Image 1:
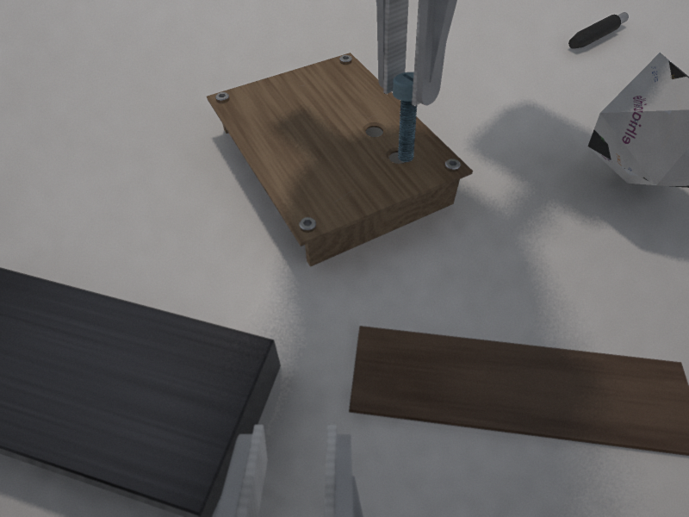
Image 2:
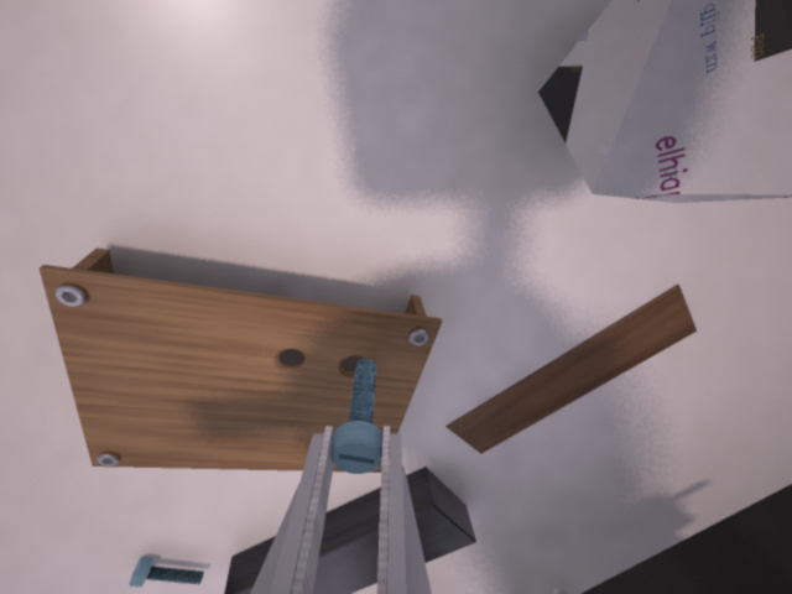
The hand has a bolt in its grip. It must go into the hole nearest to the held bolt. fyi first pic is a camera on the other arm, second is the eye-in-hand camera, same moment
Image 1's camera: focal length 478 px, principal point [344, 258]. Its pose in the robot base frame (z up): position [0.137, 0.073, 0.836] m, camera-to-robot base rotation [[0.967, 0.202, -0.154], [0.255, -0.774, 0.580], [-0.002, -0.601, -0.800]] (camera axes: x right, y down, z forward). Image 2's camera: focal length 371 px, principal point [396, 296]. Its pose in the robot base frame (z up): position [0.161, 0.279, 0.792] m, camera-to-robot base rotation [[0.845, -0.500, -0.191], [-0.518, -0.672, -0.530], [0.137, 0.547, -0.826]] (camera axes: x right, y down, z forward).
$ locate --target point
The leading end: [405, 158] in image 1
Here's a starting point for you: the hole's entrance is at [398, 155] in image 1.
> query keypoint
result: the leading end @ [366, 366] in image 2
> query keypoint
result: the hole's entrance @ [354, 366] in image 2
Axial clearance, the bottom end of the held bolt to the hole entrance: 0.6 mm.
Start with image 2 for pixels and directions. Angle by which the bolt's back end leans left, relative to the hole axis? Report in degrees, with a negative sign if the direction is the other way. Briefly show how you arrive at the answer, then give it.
Leading end at [366, 366]
30 mm back along its center line: [357, 455]
If it were straight, that would be at [376, 460]
The difference has a component of 18.6 px left
At about 4.58 px/mm, that's 18.6 / 4.58 = 4.1 mm
Its back end leans asin(4.1 / 30) = 8° that way, so its leading end points right
Answer: 8
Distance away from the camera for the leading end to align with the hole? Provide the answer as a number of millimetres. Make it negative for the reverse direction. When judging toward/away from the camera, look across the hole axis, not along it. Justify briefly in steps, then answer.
Image 2: leading end at [366, 366], hole at [354, 366]
Image 1: leading end at [405, 158], hole at [398, 155]
Let g be the gap along the axis, d the offset away from image 2's camera, and s the offset to the right in image 2
s ≈ 3.3 mm
In image 2 it looks 0.1 mm out along the axis: 0.69 g + 0.72 d - 0.02 s = 0.1
In image 1 it looks -0.7 mm out along the axis: 0.76 g - 0.52 d - 0.4 s = -0.7
Solving: g = 0.6 mm, d = -0.3 mm
Answer: 0.3
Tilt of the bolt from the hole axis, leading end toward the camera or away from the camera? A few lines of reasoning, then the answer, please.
If it were straight, the bolt would be seen about 44° from end-on
It's seen about 40° from end-on
Its back end leans 44 - 40 = 4° toward the camera, so its leading end points away from the camera
Answer: Away
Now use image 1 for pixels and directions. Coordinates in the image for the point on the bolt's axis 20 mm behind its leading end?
[408, 108]
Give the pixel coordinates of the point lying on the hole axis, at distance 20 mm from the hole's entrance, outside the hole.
[403, 111]
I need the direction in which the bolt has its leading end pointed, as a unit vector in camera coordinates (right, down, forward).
[0.04, 0.71, 0.70]
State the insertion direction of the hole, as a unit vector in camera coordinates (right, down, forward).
[0.00, 0.60, 0.80]
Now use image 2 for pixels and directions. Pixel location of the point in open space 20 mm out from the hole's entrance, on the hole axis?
[358, 423]
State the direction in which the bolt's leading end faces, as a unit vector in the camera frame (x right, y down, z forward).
[0.00, -0.49, 0.87]
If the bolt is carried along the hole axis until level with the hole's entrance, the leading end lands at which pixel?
[366, 364]
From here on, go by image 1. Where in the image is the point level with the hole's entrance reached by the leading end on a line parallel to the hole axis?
[405, 159]
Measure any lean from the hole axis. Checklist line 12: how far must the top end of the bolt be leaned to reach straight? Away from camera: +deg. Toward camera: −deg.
-8°
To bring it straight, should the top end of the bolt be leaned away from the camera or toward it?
Lean it 8 degrees toward the camera.
